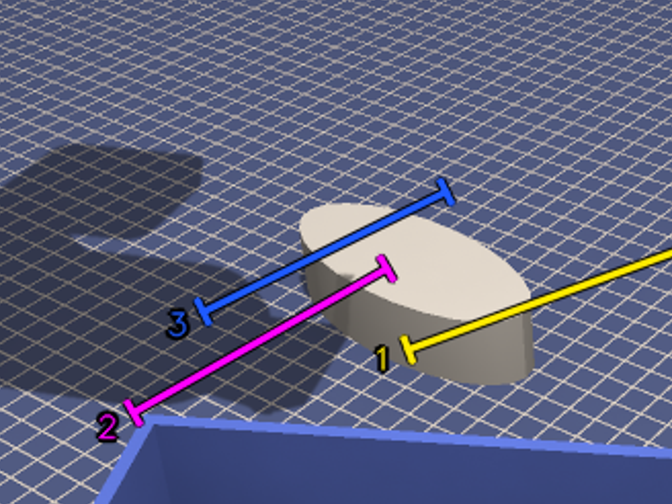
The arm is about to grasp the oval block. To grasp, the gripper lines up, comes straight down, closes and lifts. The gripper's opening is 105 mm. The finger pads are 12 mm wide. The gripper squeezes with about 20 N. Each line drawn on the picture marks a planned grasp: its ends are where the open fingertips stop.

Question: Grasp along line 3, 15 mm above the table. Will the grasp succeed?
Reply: Yes
